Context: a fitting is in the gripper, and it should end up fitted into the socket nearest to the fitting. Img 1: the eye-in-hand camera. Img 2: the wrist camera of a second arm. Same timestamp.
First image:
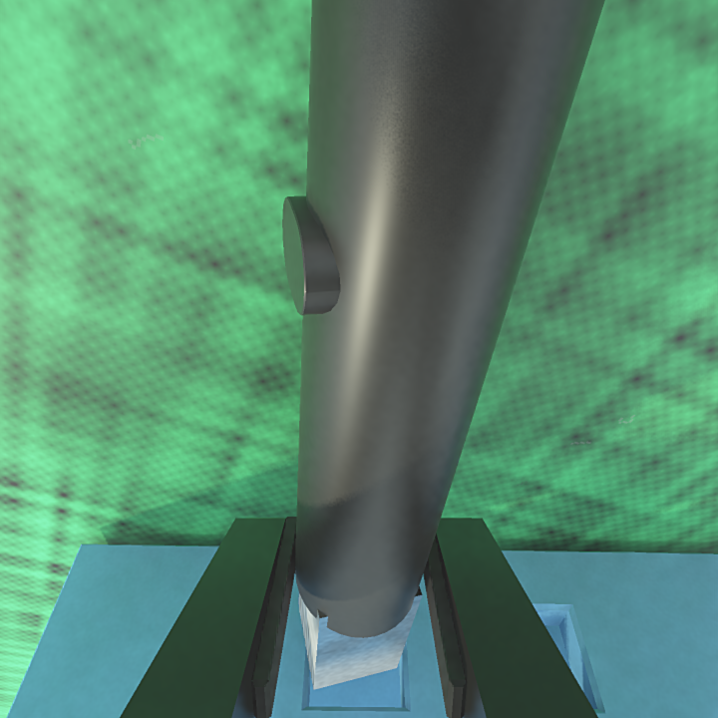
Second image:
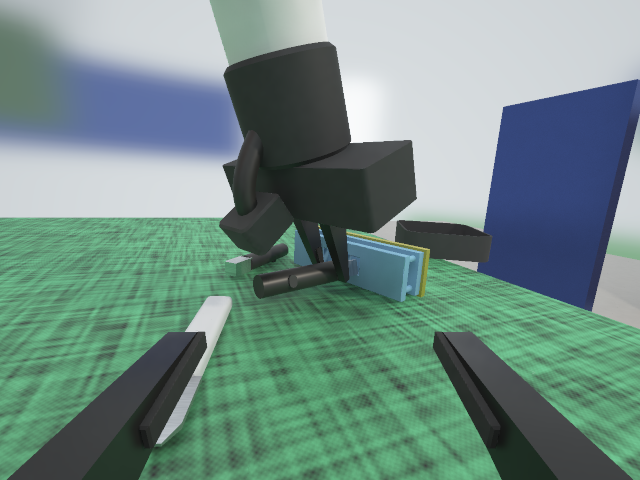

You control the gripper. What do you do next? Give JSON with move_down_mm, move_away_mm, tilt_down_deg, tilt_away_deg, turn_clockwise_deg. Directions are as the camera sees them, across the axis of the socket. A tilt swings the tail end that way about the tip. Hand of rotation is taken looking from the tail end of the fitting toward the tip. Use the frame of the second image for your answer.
{"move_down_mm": -2.2, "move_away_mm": 1.0, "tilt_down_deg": 1, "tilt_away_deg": -3, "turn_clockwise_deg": 15}
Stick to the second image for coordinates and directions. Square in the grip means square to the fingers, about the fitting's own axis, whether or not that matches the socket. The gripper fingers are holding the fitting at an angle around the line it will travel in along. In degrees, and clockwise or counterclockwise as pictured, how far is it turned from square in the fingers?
15 degrees, counterclockwise
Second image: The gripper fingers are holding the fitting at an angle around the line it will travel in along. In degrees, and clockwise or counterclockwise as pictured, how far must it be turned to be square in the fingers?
15 degrees, clockwise
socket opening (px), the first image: (356, 652)
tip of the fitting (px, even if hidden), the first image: (345, 636)
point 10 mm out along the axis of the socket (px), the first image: (358, 626)
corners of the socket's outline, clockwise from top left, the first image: (313, 605), (399, 606), (405, 705), (306, 704)
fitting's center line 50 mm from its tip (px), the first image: (379, 435)
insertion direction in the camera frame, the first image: [-0.03, 0.76, 0.65]
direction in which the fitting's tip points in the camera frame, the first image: [-0.09, 0.75, 0.65]
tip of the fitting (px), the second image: (352, 267)
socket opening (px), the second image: (352, 264)
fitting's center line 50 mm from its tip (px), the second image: (308, 276)
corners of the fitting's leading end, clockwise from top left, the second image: (346, 260), (356, 259), (358, 274), (348, 273)
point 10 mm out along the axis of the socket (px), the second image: (345, 266)
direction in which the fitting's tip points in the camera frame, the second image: [0.76, -0.09, 0.65]
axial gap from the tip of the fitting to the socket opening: 2.2 mm
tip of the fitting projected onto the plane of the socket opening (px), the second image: (353, 266)
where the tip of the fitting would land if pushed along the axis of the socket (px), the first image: (345, 641)
